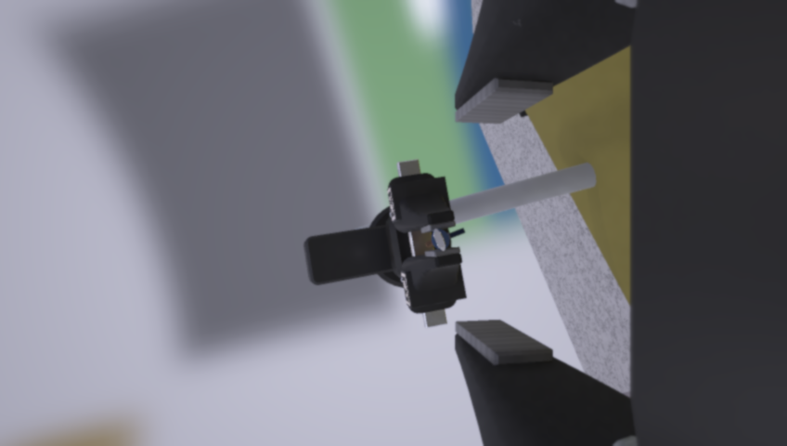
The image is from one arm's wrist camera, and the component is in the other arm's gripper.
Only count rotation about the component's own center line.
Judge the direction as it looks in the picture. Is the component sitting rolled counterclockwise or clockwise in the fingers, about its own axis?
counterclockwise

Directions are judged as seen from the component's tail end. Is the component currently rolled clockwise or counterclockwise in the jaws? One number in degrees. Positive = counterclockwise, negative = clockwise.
-12
